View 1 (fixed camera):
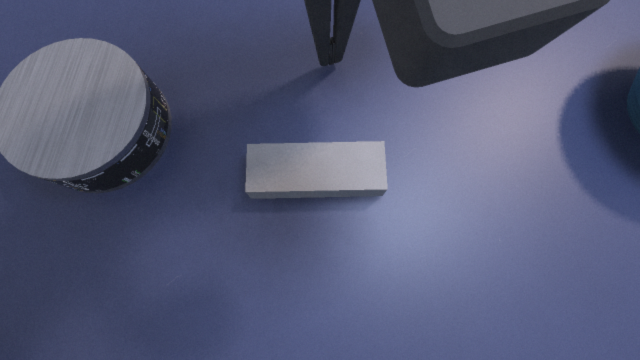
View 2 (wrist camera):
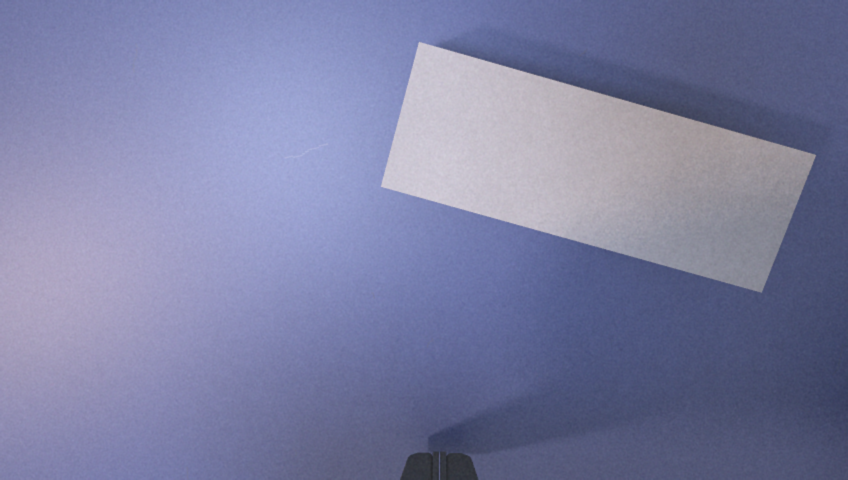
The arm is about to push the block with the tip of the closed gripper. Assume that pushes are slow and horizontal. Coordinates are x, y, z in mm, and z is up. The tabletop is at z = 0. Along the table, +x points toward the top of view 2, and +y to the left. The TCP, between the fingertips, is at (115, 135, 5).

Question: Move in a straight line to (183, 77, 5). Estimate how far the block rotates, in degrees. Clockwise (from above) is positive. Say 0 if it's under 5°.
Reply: -28
